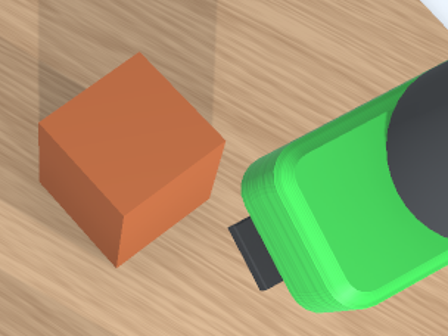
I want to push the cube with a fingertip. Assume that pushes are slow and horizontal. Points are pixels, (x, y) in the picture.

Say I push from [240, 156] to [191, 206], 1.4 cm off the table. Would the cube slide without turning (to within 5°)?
No.
